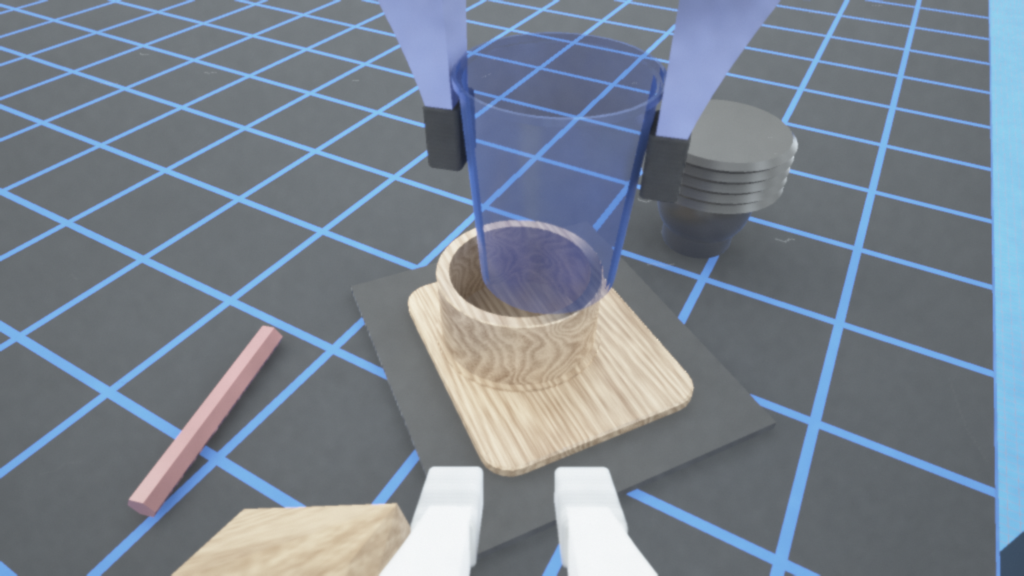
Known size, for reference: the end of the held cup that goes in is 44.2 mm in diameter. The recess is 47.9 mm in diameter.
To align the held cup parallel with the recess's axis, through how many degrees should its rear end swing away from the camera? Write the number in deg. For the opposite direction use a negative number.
0
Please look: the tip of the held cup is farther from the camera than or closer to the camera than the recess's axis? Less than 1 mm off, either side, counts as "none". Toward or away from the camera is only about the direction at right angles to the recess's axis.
closer
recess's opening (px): (519, 268)
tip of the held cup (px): (548, 268)
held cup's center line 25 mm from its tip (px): (551, 204)
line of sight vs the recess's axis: 50 degrees
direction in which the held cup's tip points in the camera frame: [0.00, 0.74, 0.67]
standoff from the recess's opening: 3.0 mm
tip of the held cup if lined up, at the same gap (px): (519, 261)
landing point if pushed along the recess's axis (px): (547, 274)
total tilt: 0 degrees
